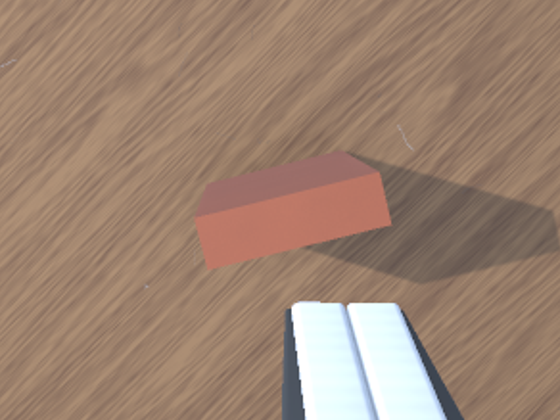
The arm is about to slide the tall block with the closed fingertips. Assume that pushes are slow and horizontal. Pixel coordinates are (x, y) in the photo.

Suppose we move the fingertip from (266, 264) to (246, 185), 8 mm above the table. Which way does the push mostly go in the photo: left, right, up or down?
up

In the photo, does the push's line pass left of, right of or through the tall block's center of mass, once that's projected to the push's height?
Left of it

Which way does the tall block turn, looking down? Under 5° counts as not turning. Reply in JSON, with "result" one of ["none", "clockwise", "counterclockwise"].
{"result": "clockwise"}
